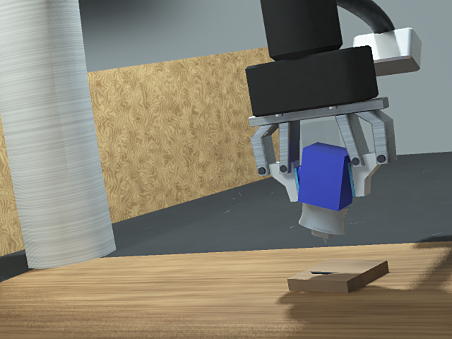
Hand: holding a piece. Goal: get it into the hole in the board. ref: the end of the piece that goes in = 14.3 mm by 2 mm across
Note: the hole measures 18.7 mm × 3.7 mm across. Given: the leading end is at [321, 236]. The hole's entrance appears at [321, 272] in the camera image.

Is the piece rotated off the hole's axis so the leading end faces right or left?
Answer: Left
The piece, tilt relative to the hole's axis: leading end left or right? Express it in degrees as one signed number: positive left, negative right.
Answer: 14
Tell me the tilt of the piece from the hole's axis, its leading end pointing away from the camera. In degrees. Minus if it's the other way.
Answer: 9
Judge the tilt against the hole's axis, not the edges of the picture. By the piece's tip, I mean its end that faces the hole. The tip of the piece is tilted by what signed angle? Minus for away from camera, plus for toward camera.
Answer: -9°
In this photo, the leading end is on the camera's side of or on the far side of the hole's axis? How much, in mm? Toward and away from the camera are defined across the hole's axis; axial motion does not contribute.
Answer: Hard to tell from this view: somewhere between 7 mm to the camera's side and 4 mm to the far side. A closer look or another angle would help.
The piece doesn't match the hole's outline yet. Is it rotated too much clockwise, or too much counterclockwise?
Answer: It's rotated too much counterclockwise.
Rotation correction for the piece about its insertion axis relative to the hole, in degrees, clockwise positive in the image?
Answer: +10
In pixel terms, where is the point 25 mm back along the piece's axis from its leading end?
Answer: [325, 196]
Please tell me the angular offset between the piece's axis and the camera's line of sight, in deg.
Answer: 70
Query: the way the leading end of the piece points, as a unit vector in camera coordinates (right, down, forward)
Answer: [-0.07, 0.96, 0.28]
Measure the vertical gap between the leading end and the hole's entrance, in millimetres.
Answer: 22
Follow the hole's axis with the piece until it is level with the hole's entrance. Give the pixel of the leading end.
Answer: [327, 273]
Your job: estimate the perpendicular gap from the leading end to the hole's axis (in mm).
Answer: 4
